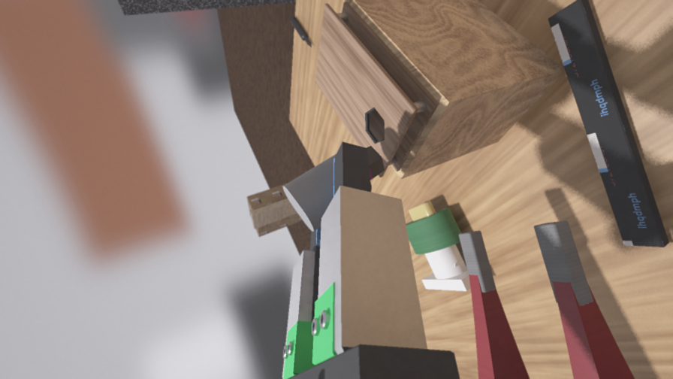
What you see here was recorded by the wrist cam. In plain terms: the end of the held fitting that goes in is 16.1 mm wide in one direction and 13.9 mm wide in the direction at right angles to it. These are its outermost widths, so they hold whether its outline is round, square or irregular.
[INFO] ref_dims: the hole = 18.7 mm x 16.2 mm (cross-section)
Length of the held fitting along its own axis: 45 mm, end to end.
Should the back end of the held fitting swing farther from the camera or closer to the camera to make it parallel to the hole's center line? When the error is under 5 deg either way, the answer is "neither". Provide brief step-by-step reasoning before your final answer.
Tip at (374, 158)
30 mm back along its center line: (325, 190)
If it were straight, that would be at (320, 177)
The difference has a component of 1.3 px farther from the camera
At about 0.75 px/mm, that's 1.3 / 0.75 = 1.7 mm
Its back end leans asin(1.7 / 30) = 3° that way, so its tip points closer to the camera
Answer: neither
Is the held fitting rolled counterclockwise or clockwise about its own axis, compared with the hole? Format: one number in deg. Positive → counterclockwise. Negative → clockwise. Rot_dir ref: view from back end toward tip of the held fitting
-1
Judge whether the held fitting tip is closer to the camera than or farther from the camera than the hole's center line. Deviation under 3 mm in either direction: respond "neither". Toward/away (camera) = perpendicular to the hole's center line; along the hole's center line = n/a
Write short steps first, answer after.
Tip at (374, 158), hole at (374, 126)
Gap along the axis ≈ 11.3 mm
Pushed straight in, it lands at (392, 152)
Its miss has a component of 10.5 px closer to the camera
Scale that way ≈ 1.08 px/mm
Offset = 10.5 / 1.08 = 9.7 mm
Answer: Closer
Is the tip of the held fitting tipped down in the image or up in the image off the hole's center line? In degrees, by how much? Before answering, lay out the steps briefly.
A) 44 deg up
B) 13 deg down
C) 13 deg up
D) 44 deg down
Tip at (374, 158)
30 mm back along its center line: (325, 190)
If it were straight, that would be at (320, 177)
The difference has a component of 15.0 px down in the image
At about 2.17 px/mm, that's 15.0 / 2.17 = 6.9 mm
Its back end leans asin(6.9 / 30) = 13° that way, so its tip points up in the image
Answer: C
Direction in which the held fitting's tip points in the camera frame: [0.80, -0.53, 0.28]
